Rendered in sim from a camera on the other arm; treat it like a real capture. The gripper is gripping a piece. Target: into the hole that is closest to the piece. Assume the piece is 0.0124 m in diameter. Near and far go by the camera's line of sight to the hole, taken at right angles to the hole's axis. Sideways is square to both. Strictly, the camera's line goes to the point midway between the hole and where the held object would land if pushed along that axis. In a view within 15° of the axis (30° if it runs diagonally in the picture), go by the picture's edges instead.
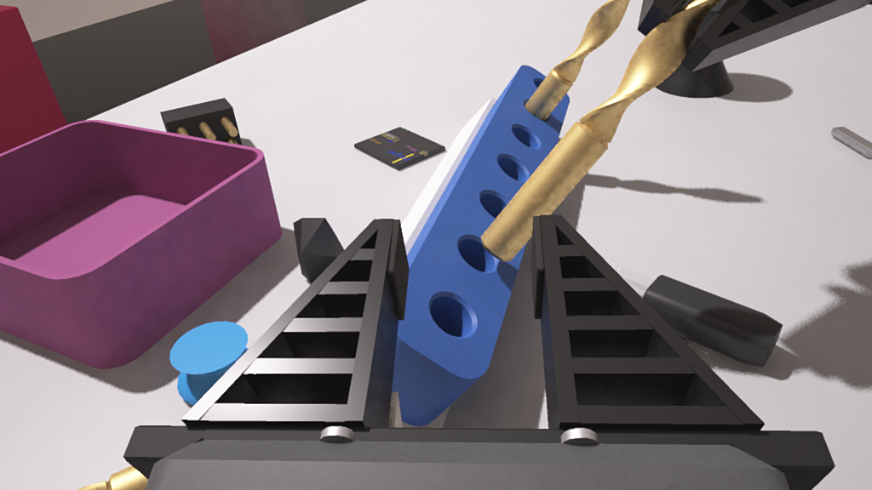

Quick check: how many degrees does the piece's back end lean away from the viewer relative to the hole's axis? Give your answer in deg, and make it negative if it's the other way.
17
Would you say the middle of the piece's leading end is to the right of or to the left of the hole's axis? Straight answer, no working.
right
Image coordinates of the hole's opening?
[478, 253]
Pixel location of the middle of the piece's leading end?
[494, 250]
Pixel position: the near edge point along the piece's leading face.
[491, 254]
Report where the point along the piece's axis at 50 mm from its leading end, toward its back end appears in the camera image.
[598, 126]
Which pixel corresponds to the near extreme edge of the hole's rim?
[469, 262]
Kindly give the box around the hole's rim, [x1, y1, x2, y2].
[460, 236, 496, 270]
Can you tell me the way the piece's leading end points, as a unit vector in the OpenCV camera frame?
[-0.58, 0.73, 0.36]
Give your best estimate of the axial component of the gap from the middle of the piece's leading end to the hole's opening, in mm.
4.7 mm
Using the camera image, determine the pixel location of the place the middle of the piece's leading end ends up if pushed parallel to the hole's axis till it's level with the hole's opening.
[486, 259]
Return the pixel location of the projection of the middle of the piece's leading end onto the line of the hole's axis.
[486, 244]
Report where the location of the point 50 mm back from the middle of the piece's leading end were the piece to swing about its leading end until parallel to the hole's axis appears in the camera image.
[593, 137]
